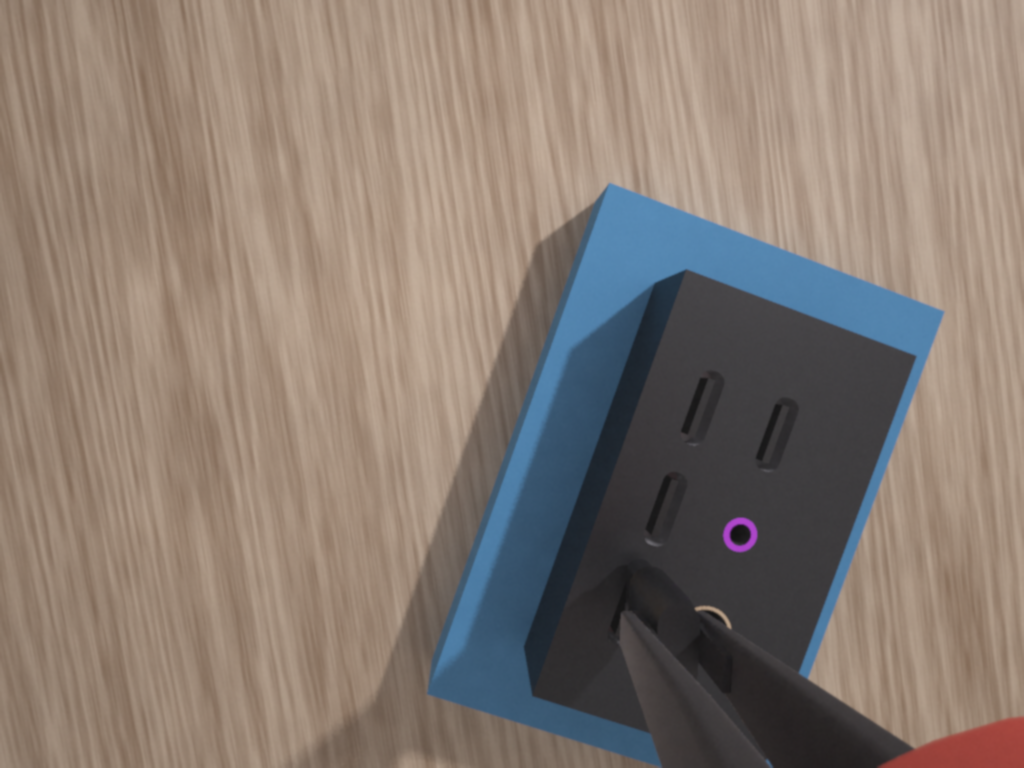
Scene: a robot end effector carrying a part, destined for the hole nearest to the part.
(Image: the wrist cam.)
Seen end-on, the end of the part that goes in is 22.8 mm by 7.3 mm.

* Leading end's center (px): [637, 596]
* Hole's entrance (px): [629, 609]
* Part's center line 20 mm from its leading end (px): [660, 627]
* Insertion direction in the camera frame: [-0.06, -0.05, 1.00]
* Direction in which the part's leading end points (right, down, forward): [-0.09, -0.06, 0.99]
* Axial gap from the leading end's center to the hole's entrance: 3.3 mm
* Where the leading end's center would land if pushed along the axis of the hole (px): [634, 592]
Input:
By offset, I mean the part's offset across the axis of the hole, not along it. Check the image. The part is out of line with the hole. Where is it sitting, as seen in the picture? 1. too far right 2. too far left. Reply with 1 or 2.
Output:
1
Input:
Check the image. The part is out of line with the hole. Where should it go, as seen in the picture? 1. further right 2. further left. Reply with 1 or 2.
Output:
2
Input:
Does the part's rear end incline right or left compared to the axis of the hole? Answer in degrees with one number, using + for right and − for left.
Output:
1.8
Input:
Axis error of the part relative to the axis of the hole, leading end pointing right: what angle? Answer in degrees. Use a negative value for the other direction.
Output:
-1.8
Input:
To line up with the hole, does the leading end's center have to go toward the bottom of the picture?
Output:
Yes
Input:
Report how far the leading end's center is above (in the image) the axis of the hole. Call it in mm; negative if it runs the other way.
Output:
5.3
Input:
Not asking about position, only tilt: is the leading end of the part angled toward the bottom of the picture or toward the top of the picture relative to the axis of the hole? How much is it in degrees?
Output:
0.8° up
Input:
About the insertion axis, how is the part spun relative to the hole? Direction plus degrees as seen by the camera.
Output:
CCW 17.8°
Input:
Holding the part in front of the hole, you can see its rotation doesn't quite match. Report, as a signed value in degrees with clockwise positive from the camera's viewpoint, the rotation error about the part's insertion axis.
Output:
-17.8 degrees
